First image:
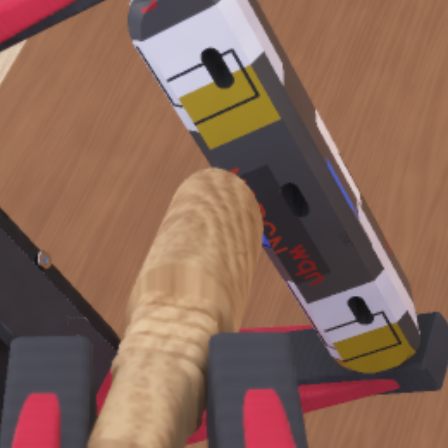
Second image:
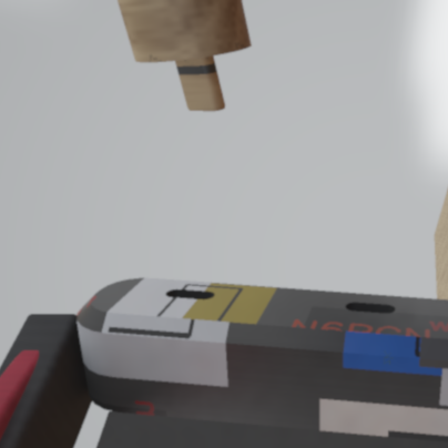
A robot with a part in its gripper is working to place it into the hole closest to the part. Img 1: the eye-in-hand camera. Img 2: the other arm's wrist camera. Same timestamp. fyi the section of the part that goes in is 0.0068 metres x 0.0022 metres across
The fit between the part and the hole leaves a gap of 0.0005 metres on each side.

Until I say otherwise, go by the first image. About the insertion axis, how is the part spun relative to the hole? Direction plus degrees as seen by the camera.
CW 29°

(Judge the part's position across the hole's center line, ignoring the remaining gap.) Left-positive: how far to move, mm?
2.0 mm

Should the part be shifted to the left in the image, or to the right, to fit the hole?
It should be shifted to the left.

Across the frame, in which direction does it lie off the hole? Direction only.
right

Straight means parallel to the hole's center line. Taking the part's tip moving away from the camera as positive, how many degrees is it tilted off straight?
6°

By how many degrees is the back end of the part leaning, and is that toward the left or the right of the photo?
9°, toward the left.

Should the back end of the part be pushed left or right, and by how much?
Right, 9°

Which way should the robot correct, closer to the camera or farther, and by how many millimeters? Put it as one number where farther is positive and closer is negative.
-4.5 mm
